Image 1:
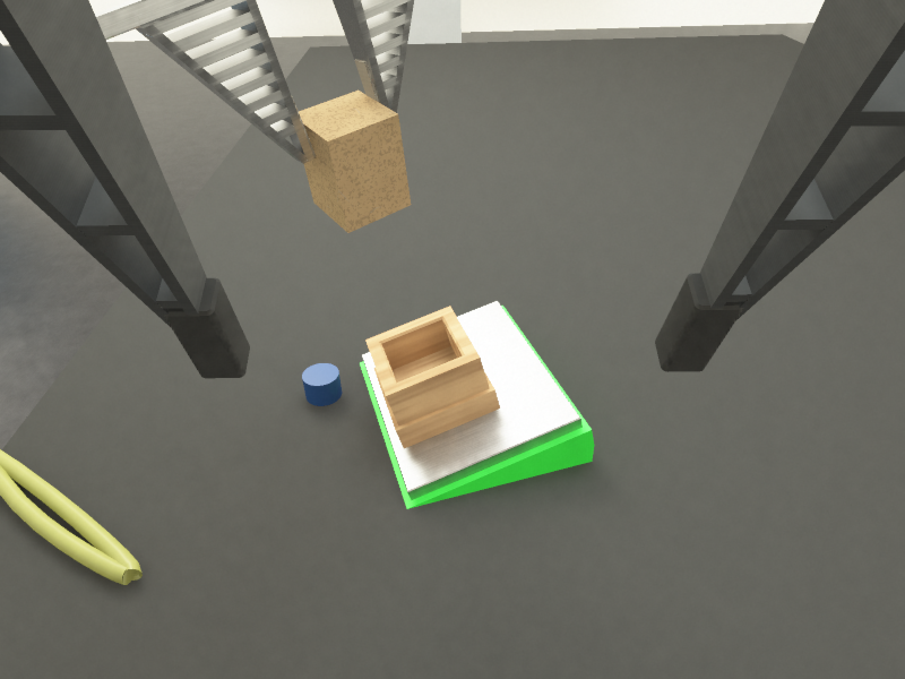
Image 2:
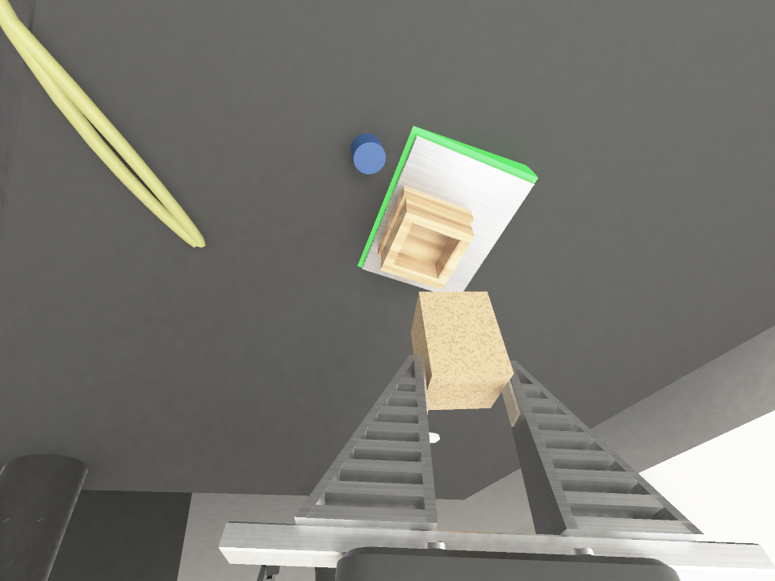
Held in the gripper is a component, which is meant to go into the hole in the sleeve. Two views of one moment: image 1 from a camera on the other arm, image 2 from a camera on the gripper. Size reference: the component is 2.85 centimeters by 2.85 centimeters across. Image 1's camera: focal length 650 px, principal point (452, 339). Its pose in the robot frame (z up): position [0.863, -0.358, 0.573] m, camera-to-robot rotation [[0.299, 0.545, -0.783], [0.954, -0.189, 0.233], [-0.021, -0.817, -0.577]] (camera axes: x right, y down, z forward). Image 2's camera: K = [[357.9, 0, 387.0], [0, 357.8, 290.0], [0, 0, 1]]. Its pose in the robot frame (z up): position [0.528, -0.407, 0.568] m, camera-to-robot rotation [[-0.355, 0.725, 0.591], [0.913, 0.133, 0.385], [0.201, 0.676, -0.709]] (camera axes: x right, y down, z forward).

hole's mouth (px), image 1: (420, 348)
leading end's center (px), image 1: (361, 203)
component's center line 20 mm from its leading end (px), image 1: (352, 158)
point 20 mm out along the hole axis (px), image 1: (407, 313)
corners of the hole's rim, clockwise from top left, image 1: (380, 342), (441, 317), (462, 354), (396, 381)
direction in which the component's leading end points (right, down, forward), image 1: [0.08, 0.71, 0.70]
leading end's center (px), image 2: (446, 313)
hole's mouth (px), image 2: (425, 253)
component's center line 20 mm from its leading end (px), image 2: (455, 352)
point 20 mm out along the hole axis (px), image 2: (428, 273)
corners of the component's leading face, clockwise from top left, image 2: (418, 291), (487, 291), (470, 331), (410, 332)
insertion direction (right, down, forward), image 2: [0.02, -0.63, 0.78]
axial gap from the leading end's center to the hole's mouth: 68 mm
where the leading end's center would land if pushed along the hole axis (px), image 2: (433, 234)
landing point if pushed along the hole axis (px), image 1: (410, 332)
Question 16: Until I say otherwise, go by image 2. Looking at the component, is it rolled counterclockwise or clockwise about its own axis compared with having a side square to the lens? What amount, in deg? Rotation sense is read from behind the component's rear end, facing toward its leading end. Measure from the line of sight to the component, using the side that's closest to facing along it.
18° clockwise
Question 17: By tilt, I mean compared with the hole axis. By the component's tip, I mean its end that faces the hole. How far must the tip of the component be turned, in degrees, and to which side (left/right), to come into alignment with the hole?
2 degrees, right
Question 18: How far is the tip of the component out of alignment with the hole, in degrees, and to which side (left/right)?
2 degrees, left
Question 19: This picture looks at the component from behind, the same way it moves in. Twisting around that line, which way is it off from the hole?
Counterclockwise.
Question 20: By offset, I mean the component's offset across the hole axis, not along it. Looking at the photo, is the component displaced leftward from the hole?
No
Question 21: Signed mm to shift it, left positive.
6 mm
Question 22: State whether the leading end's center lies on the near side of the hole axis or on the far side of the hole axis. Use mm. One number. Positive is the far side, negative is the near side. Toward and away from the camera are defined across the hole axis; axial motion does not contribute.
-12
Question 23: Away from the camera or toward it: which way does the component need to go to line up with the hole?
away
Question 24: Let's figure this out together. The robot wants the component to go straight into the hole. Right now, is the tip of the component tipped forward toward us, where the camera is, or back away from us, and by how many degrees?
Forward toward us, 11 degrees.
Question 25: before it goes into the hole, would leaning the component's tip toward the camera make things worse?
yes
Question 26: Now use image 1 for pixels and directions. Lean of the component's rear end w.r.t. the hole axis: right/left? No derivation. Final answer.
right
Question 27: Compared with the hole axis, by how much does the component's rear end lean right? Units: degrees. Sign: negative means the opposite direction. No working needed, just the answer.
8
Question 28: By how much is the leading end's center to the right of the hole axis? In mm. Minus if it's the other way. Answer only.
-2
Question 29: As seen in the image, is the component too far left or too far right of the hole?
Too far left
